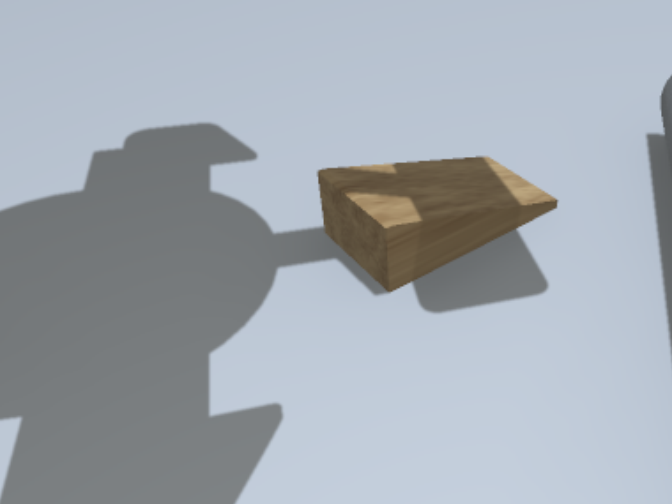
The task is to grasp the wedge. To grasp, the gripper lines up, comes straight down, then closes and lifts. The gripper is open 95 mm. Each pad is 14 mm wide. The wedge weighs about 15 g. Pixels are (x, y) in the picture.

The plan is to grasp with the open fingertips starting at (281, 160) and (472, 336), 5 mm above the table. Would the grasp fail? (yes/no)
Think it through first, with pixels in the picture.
Way in: clear.
The fingers overlap it by 16 mm from their tips.
Width at the pads: 31 mm
Once gripped, the pads press on it head-on.
Weight: about 15 g
Center of mass: (423, 209), 20 mm horizontally from the middle of where it's gripped
The pads can hold that.
Answer: no
